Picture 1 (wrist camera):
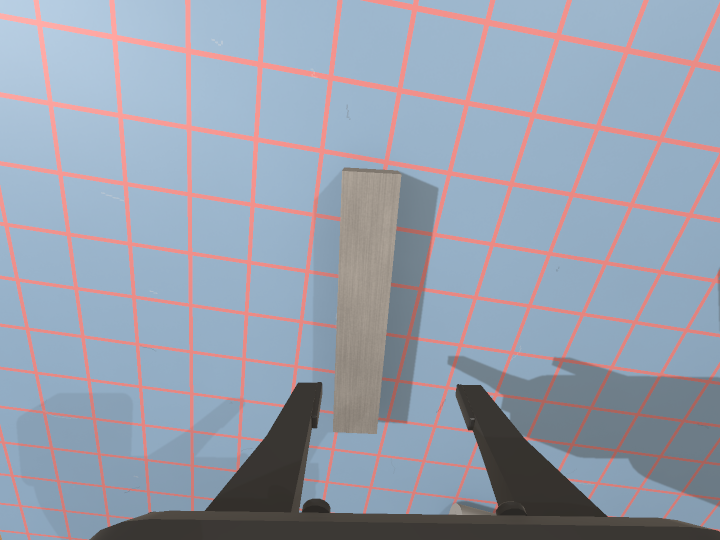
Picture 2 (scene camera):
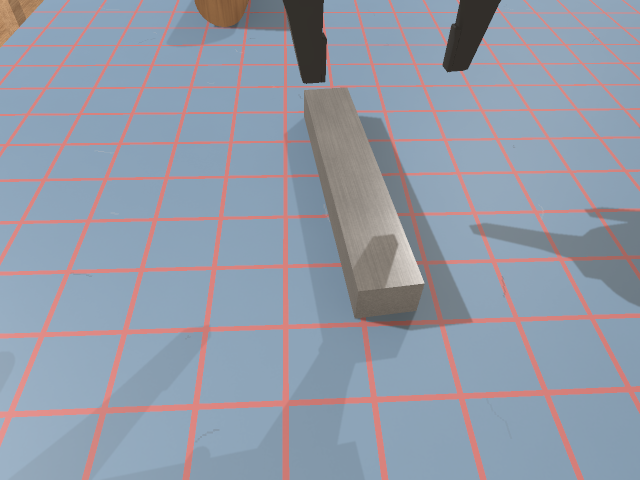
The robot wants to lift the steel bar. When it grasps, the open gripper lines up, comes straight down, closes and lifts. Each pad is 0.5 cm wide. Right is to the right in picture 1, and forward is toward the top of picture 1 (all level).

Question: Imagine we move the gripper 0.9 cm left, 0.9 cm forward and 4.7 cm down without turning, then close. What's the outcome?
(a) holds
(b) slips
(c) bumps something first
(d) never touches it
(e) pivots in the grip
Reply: a
